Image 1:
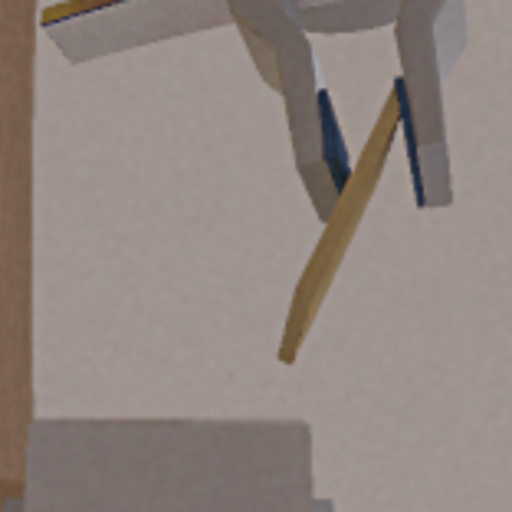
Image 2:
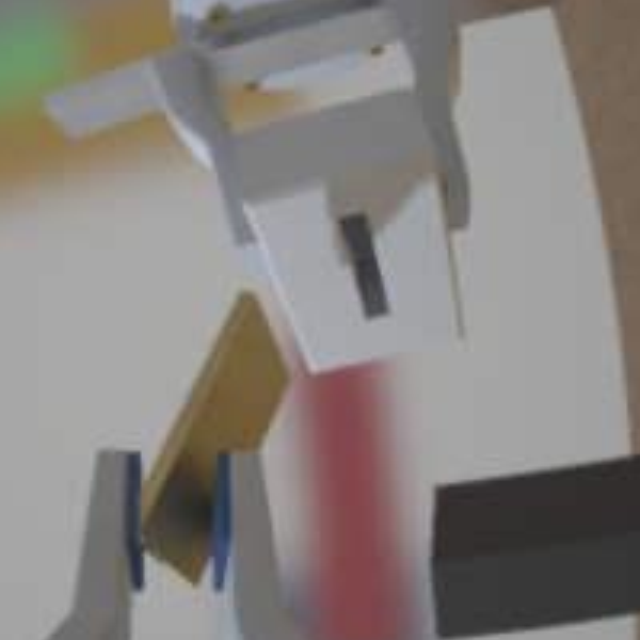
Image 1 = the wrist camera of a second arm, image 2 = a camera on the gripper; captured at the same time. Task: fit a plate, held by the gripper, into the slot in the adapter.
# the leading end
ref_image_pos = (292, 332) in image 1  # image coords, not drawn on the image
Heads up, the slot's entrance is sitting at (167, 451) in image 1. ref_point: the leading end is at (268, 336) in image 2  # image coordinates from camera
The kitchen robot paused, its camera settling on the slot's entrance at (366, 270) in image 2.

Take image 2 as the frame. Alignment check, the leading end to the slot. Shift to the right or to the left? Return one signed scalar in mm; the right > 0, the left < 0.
20.1
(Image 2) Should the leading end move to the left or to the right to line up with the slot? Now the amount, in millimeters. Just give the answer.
right, 20.1 mm
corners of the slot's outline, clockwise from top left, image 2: (338, 219), (365, 212), (391, 313), (367, 319)
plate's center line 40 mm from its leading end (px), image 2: (172, 541)
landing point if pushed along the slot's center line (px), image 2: (261, 268)
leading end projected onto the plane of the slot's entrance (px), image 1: (297, 441)
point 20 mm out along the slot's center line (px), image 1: (167, 330)
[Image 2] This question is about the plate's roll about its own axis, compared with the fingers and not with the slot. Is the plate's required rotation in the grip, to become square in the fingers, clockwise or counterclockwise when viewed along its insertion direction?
Clockwise
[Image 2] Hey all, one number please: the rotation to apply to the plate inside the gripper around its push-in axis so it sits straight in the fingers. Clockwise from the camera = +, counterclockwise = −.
21°
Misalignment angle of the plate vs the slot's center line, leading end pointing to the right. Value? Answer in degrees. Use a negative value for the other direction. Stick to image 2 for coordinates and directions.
27
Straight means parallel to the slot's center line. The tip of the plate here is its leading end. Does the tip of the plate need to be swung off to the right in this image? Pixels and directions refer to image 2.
No.
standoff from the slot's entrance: 17.1 mm
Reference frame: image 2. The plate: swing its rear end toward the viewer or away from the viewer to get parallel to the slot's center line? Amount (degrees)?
toward, 6 deg
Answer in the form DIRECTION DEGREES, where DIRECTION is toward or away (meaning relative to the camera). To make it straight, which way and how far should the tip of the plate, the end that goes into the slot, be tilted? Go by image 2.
away 6
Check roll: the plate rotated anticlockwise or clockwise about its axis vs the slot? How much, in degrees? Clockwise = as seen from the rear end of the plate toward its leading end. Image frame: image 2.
clockwise, 3 deg
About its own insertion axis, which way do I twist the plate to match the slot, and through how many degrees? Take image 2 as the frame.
Counterclockwise, through 3 degrees.
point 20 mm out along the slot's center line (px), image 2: (384, 349)
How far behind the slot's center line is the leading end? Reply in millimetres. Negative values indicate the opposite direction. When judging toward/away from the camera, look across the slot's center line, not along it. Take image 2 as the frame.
-5.0
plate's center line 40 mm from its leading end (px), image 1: (380, 148)
